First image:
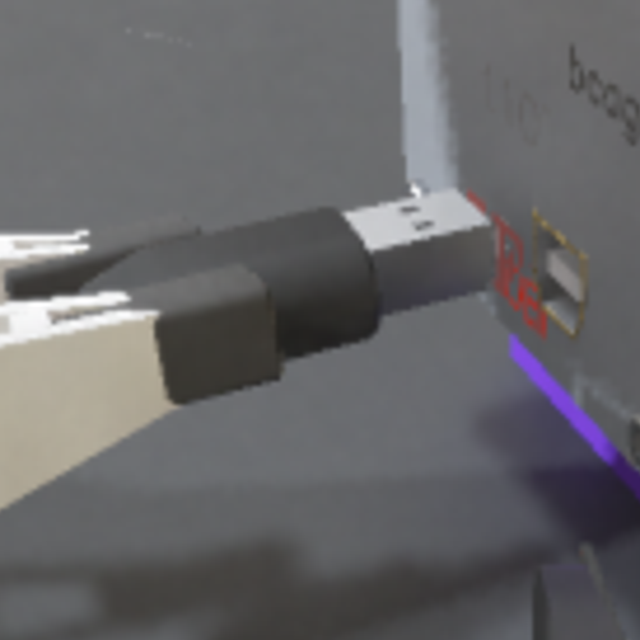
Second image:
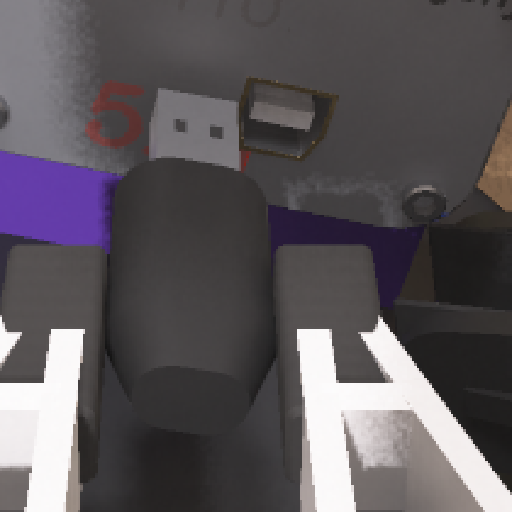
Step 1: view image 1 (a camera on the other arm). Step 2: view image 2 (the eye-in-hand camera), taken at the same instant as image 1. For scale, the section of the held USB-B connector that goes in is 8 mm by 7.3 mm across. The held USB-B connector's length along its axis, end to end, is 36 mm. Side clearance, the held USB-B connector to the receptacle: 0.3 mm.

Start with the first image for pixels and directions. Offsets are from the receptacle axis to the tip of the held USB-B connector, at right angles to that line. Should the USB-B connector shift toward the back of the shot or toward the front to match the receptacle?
Toward the front
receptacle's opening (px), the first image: (558, 279)
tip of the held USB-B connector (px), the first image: (476, 241)
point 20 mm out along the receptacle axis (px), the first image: (341, 334)
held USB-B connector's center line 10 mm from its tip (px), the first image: (373, 265)
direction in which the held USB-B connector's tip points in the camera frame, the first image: [0.92, -0.24, 0.32]
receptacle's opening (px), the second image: (282, 120)
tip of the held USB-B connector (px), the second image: (190, 123)
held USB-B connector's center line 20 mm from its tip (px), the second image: (190, 262)
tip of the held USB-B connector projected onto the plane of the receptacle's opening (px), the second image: (190, 103)
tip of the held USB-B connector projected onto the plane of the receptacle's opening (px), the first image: (508, 233)
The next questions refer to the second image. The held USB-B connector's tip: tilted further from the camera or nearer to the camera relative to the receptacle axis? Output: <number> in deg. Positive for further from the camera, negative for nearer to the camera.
0
